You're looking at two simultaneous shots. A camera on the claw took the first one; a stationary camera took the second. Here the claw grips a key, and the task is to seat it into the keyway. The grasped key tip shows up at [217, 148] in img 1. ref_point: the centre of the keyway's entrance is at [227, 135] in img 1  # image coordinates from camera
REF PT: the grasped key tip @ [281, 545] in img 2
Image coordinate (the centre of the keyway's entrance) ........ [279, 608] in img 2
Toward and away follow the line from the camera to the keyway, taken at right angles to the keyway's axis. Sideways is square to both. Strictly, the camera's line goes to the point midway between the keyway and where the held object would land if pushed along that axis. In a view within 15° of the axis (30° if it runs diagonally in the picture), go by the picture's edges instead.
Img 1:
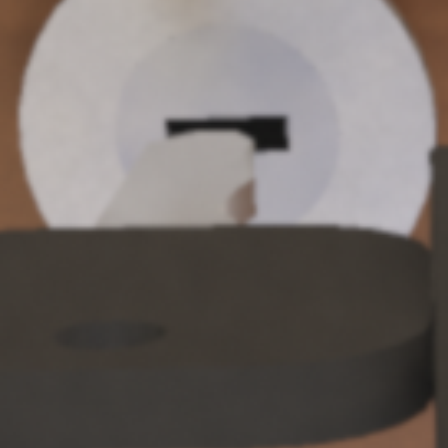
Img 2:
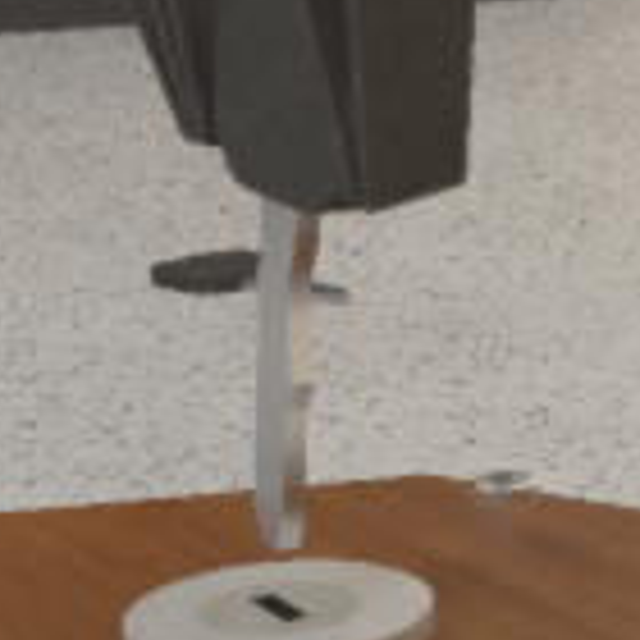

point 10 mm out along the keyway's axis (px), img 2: [270, 482]
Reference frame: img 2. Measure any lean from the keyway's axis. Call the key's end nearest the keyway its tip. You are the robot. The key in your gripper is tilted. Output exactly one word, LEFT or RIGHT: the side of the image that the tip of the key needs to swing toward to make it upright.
RIGHT
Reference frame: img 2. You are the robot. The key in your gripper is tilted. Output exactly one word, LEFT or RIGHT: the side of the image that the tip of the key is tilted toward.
LEFT
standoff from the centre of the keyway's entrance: 5 mm
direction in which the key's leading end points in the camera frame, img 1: [-0.02, -0.24, 0.97]
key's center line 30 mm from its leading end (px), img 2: [293, 154]
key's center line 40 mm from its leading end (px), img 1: [127, 339]
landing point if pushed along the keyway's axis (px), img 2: [286, 606]
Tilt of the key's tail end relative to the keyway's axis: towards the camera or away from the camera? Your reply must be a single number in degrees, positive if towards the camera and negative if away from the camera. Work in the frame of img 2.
-0.4
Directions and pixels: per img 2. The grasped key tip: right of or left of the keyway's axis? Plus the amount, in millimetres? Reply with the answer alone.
right, 1 mm
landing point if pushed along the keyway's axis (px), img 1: [226, 125]
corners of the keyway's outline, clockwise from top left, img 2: [247, 600], [272, 594], [312, 617], [286, 623]
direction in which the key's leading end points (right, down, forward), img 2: [-0.06, 0.97, 0.22]
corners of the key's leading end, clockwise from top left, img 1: [197, 131], [234, 131], [236, 166], [199, 166]
